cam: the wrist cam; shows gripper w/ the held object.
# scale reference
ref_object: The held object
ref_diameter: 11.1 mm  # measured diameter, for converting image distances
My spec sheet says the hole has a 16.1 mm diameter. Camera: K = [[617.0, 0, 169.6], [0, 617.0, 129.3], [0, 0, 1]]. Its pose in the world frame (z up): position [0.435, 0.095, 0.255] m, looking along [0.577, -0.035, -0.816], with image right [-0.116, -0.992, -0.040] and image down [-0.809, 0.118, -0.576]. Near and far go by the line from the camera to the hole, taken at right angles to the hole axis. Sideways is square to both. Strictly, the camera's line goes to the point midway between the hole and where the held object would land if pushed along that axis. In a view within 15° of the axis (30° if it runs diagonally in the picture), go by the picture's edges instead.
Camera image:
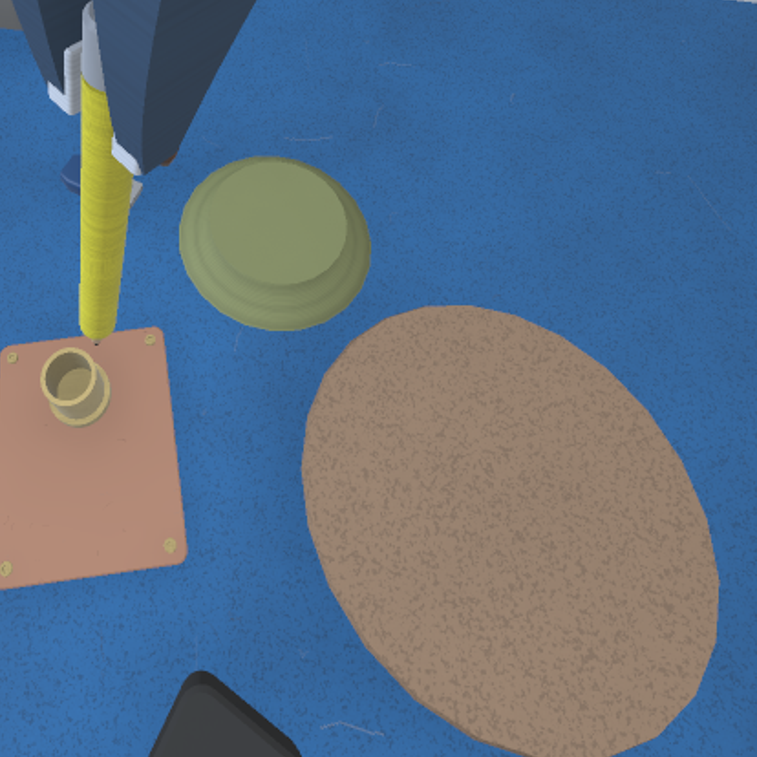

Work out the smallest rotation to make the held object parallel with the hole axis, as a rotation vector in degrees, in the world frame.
[-9, -4, 0]
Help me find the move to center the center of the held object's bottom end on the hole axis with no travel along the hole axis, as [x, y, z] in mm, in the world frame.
[-5.3, 12.0, 0.0]
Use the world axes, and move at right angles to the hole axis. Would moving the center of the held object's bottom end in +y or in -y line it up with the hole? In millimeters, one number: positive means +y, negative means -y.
12.0
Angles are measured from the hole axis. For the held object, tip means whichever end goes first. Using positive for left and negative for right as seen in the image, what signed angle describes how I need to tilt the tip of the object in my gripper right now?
-10.1°
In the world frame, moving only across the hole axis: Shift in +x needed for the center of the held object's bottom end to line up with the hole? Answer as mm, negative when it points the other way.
-5.3
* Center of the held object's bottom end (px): [96, 343]
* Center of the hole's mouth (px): [68, 376]
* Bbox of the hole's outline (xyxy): [45, 352, 91, 400]
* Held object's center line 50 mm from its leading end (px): [100, 274]
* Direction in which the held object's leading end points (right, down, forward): [-0.11, 0.64, 0.76]
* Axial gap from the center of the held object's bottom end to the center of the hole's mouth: 14.4 mm
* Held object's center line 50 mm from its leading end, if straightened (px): [70, 288]
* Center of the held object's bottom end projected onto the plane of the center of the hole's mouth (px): [102, 355]
